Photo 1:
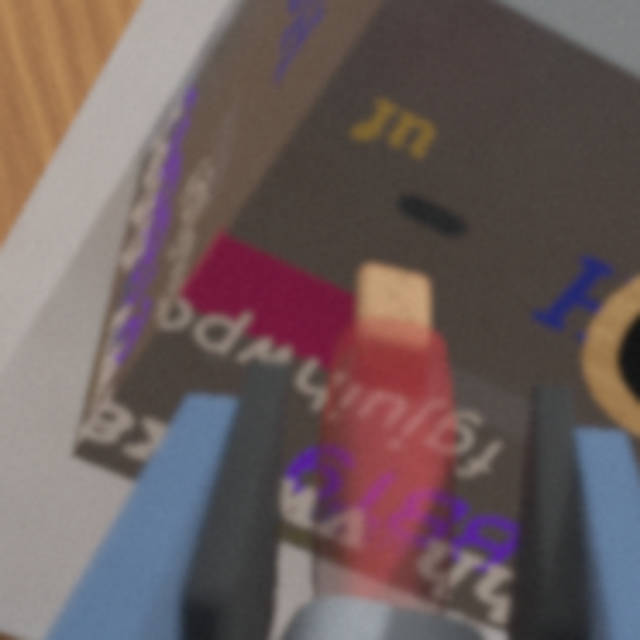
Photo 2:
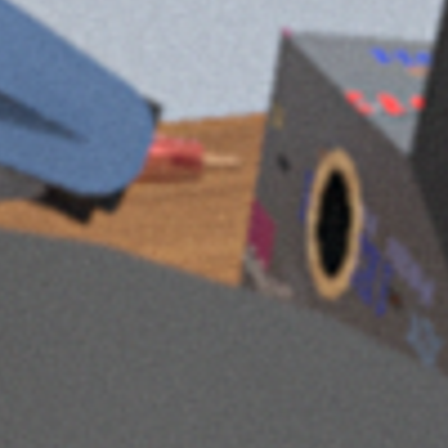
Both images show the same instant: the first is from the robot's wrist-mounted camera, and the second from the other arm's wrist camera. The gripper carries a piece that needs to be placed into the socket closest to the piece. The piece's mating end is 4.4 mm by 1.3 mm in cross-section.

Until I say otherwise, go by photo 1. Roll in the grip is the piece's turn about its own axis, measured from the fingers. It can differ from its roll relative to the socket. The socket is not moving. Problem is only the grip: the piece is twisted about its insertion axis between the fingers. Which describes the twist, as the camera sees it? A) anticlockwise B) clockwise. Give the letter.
B
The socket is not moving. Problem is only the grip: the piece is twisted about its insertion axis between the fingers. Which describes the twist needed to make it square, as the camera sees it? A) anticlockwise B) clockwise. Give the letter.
A
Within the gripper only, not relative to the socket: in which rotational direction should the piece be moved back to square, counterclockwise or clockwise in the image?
Counterclockwise
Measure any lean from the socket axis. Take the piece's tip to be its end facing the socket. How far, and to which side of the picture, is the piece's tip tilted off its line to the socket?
3° to the left
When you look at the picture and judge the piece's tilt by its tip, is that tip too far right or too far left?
The tip is too far left.
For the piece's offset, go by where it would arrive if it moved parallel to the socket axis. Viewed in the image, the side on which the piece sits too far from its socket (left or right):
Left
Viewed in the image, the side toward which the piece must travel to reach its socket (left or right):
Right
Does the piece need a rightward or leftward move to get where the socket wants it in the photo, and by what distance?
Rightward, 2.0 mm
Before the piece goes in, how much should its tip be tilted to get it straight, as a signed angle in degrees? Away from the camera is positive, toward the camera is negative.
+3°
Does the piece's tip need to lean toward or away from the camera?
It needs to lean away from the camera.
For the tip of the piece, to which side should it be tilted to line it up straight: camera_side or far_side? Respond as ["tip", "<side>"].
["tip", "far_side"]
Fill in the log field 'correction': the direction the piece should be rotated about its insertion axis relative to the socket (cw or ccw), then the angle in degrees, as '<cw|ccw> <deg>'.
cw 13
